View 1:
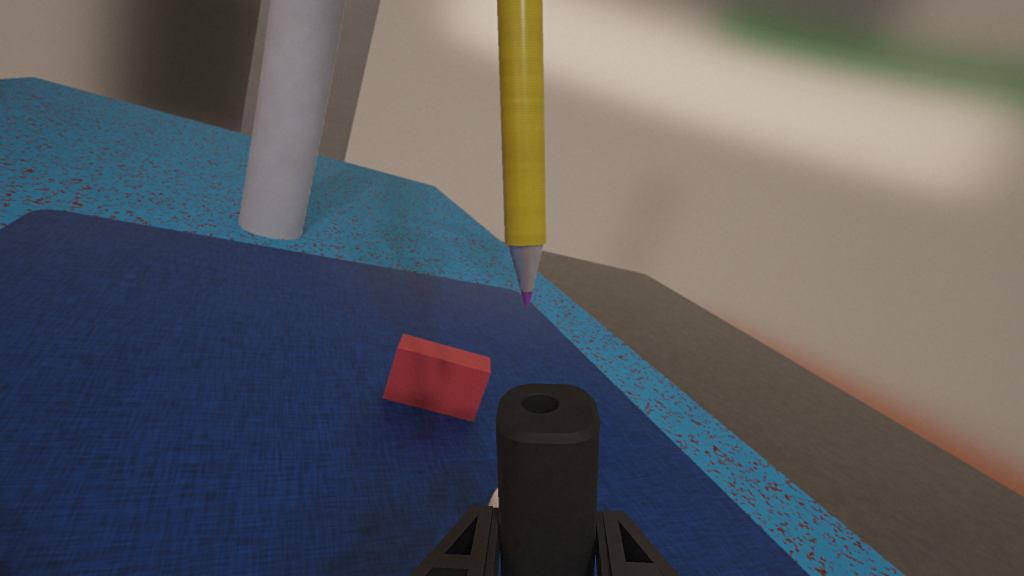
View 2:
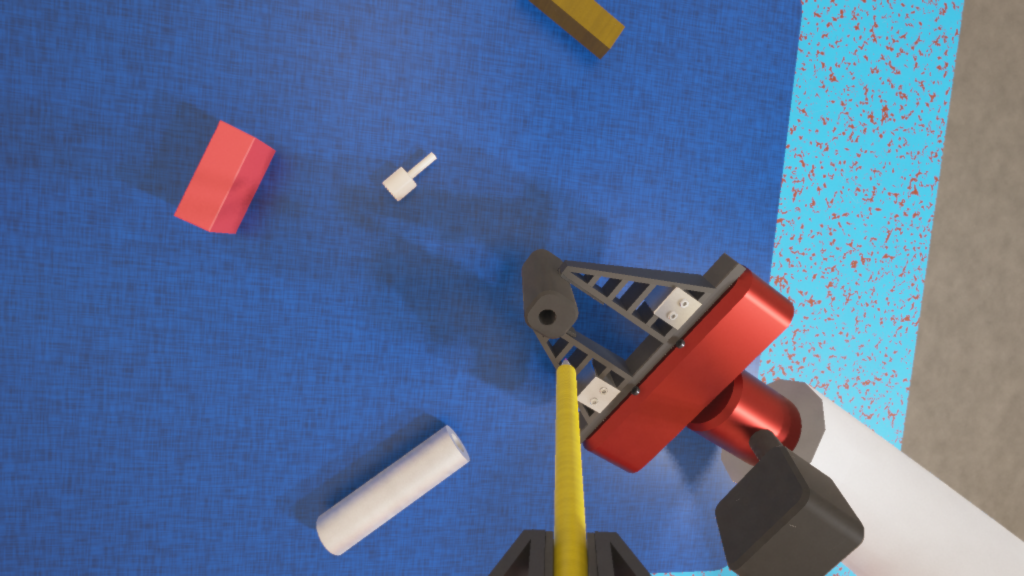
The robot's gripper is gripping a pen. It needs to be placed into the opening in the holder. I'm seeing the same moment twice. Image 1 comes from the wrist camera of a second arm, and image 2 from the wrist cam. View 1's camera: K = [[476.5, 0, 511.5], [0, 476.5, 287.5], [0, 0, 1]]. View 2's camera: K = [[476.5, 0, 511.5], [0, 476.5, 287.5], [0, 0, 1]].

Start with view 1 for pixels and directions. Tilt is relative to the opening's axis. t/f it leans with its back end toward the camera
false
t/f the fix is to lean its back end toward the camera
true
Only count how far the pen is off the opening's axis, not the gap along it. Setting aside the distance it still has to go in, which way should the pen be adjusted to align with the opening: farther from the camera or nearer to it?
Farther
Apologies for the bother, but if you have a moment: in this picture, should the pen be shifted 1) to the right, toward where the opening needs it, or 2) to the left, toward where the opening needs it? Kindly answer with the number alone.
1
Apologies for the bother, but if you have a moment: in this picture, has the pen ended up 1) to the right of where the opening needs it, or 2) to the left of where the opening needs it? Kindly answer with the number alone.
2
